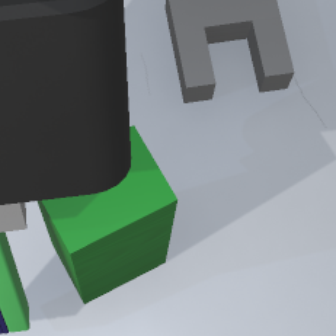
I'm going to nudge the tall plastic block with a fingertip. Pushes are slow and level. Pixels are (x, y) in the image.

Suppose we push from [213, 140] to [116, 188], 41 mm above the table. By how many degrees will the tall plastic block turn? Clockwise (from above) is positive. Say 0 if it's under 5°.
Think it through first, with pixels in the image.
In the image, it goes mostly left.
The center of mass is at [106, 225].
The push's line passes above the center of mass.
Pushing left, above the center of mass, turns it counterclockwise.
Answer: -27
